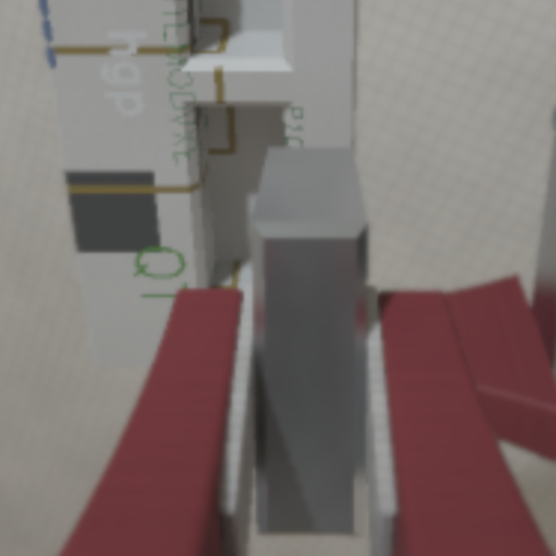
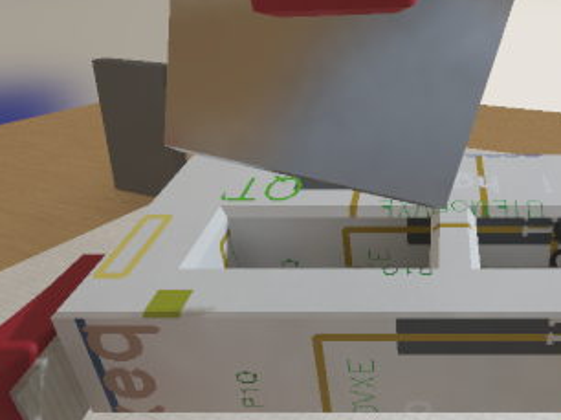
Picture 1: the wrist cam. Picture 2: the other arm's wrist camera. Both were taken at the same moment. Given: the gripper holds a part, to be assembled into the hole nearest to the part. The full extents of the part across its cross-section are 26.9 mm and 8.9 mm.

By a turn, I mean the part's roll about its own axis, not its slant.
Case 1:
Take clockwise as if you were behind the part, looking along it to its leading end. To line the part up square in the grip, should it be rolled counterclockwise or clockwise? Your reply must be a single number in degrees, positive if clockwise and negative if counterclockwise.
0
